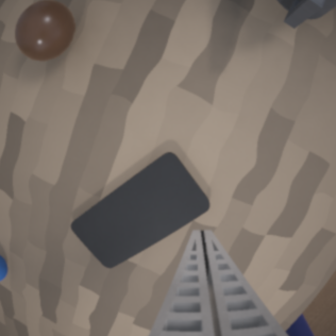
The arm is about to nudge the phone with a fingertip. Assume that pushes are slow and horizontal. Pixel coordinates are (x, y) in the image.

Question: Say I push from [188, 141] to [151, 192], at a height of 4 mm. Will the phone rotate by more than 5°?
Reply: No
